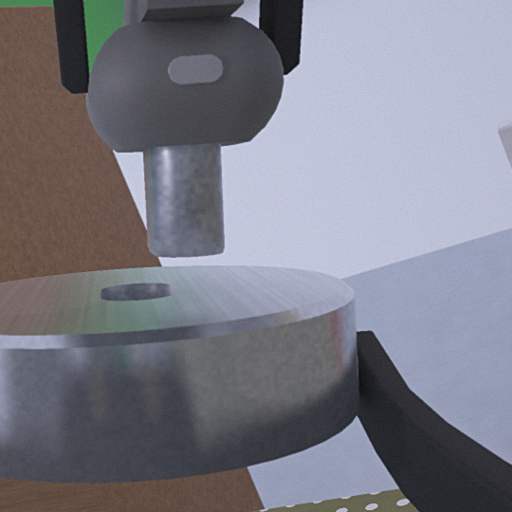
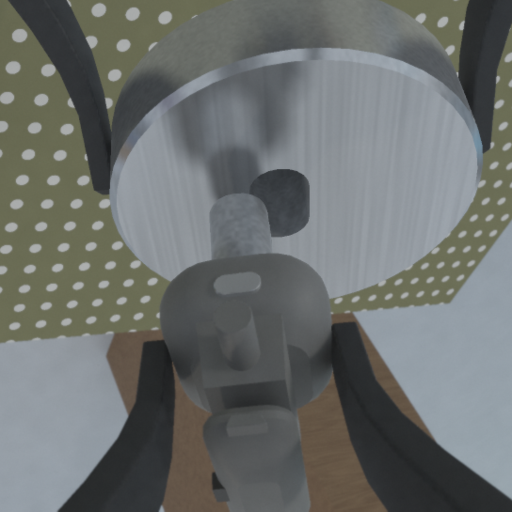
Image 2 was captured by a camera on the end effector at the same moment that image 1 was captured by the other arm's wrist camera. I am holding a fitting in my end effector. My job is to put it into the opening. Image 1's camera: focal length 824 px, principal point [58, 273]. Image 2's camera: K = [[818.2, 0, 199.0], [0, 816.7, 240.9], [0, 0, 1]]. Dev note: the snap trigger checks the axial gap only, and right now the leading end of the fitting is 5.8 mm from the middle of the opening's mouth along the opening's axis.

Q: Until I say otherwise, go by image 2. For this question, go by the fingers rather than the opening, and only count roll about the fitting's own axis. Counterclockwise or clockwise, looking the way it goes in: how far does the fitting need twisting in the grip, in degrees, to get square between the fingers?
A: clockwise, 4 degrees

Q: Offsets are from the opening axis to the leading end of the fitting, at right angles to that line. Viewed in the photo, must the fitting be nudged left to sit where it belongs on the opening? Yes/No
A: No

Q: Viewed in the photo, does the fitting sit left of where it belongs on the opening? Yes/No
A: Yes

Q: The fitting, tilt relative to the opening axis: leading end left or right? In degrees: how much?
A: Right, 1°

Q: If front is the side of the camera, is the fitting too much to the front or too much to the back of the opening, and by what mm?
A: Too much to the front, 2.2 mm.

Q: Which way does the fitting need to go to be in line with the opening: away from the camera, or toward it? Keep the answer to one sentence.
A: It needs to go away from the camera.

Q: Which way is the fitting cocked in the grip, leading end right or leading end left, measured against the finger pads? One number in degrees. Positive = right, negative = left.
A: 1

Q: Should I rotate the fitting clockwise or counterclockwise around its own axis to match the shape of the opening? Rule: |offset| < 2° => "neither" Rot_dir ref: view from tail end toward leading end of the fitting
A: Clockwise
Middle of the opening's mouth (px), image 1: [136, 291]
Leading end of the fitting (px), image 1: [185, 251]
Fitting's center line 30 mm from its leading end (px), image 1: [175, 49]
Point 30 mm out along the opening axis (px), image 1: [122, 95]
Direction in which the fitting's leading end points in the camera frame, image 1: [0.06, 0.99, 0.11]
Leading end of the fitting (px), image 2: [240, 225]
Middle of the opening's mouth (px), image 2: [279, 204]
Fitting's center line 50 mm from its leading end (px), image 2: [262, 490]
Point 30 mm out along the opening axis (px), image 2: [299, 339]
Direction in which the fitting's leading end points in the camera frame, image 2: [-0.03, -0.77, 0.63]
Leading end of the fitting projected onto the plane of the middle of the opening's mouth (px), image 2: [238, 202]
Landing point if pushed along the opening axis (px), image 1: [187, 289]

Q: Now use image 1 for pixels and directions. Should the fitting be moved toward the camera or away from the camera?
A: away from the camera

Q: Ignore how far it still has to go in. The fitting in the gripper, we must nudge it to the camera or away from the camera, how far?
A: Away from the camera, 1.5 mm.
